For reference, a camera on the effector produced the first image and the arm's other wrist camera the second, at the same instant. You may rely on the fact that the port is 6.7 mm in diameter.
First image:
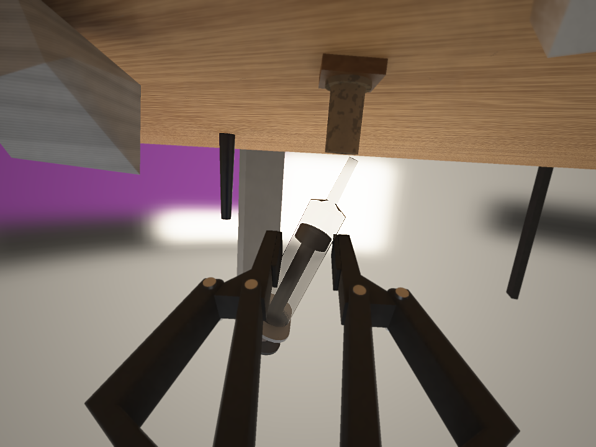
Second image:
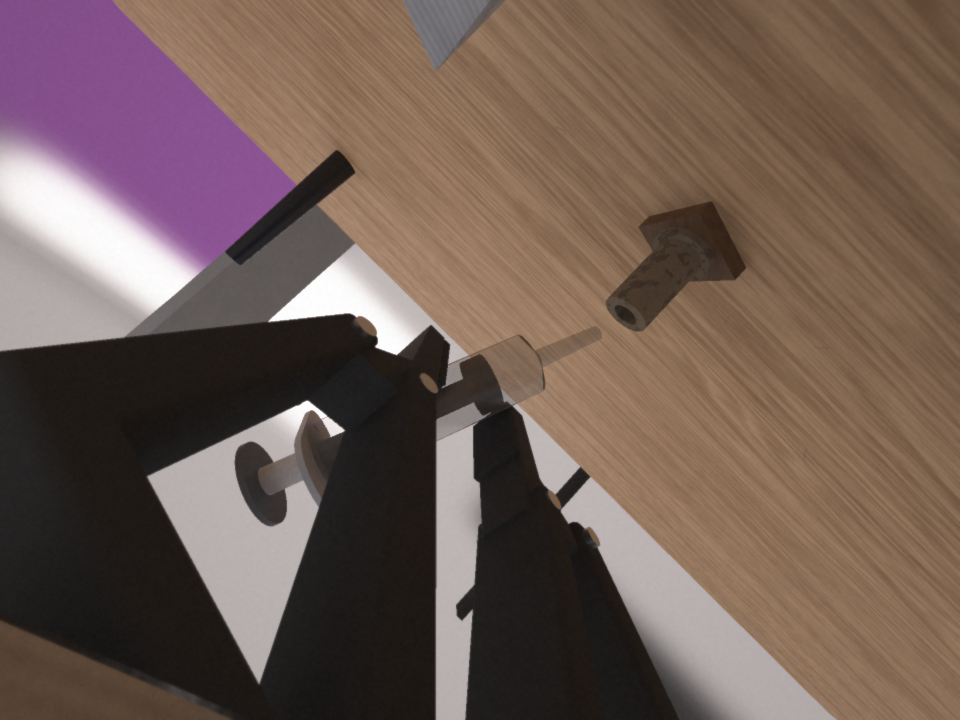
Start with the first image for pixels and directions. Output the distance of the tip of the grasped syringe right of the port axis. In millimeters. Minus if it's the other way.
5.2
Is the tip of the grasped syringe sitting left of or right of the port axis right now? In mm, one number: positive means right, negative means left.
5.2
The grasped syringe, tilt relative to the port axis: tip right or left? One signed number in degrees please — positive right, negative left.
22
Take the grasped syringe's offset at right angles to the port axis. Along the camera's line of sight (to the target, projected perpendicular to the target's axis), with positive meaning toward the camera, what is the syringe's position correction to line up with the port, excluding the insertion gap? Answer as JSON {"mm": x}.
{"mm": 18.6}
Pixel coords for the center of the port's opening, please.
[341, 153]
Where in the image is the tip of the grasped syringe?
[353, 159]
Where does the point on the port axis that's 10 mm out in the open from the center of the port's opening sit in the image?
[338, 180]
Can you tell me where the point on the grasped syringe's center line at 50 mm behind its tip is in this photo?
[303, 255]
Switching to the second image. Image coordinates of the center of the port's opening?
[625, 314]
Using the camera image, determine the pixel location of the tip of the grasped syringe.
[597, 332]
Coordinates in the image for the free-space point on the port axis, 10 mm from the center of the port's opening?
[599, 341]
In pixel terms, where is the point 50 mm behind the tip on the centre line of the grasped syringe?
[448, 399]
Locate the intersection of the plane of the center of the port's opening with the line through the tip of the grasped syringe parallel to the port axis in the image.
[599, 330]
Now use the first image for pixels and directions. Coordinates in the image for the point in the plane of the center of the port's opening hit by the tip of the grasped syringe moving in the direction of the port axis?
[354, 156]
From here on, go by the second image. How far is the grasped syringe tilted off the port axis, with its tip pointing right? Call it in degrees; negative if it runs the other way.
20
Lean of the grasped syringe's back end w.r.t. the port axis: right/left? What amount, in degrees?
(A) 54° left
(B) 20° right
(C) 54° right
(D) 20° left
D
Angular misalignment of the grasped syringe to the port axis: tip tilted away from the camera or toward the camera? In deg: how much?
Away, 9°
